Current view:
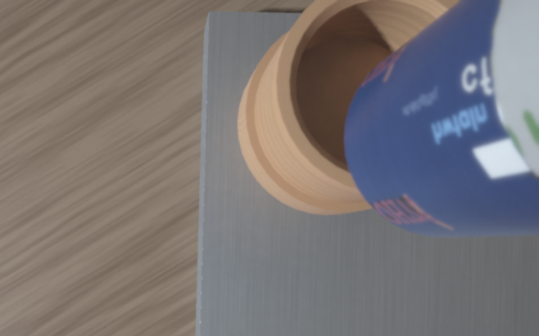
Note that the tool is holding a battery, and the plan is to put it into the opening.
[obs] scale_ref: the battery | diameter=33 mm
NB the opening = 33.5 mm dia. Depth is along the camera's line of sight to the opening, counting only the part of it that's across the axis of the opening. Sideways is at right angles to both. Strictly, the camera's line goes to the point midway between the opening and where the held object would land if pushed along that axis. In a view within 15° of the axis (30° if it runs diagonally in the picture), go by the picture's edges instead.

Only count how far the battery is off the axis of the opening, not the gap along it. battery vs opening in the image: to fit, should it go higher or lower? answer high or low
high
